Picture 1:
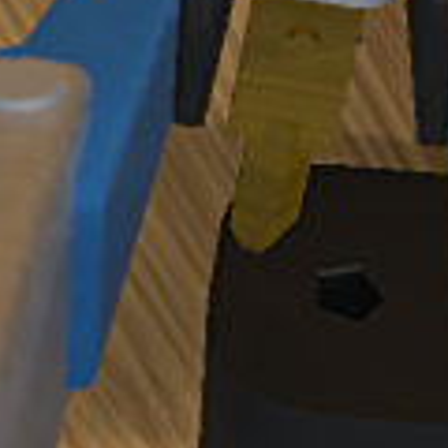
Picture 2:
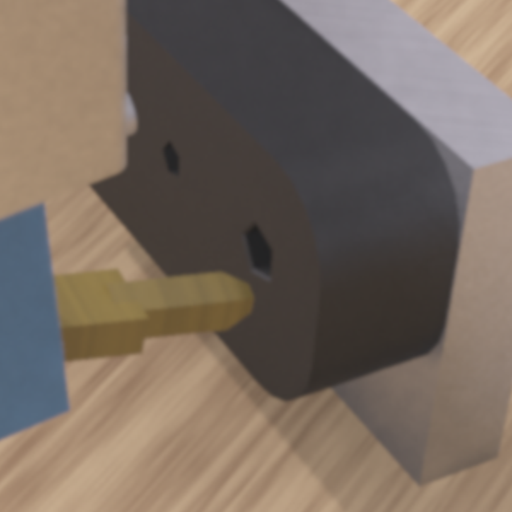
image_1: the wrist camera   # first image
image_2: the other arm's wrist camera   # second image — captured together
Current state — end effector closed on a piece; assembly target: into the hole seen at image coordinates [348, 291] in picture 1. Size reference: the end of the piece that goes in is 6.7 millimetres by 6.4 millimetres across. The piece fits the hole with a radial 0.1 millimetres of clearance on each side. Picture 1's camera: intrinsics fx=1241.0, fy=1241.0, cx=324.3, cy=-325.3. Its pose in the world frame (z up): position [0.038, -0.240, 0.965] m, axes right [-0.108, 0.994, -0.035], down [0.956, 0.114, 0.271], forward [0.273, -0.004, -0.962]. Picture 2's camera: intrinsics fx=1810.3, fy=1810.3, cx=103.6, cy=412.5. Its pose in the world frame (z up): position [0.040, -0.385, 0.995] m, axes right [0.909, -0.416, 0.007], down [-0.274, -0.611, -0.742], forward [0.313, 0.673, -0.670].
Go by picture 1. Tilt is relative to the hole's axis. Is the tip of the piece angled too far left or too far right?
Too far left

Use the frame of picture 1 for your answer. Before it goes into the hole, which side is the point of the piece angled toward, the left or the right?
It's angled toward the left.

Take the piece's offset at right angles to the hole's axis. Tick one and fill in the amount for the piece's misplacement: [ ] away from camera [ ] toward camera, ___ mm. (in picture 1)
Toward camera, 2.2 mm

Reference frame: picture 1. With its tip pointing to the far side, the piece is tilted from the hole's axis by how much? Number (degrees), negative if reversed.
+8

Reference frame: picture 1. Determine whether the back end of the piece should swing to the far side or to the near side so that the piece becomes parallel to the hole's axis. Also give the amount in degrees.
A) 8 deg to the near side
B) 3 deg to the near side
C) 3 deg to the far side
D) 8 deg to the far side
D

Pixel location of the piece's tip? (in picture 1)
(255, 239)

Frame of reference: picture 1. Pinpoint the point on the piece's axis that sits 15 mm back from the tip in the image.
(281, 124)

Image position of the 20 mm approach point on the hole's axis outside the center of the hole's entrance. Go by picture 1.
(365, 121)

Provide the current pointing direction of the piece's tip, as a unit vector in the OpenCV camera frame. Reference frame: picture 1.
[-0.18, 0.90, 0.41]

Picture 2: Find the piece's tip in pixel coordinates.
(247, 298)

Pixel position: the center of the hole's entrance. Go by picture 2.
(257, 251)

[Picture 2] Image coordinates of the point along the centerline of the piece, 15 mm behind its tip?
(128, 310)

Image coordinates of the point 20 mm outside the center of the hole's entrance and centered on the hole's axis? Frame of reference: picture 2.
(111, 296)

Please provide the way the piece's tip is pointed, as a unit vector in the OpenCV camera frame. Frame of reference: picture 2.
[0.93, -0.12, 0.35]

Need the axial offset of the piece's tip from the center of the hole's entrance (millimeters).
7.2

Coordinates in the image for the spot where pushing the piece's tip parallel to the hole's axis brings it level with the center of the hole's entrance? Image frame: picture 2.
(299, 281)

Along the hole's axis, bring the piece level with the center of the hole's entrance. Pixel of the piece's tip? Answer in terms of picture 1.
(251, 299)
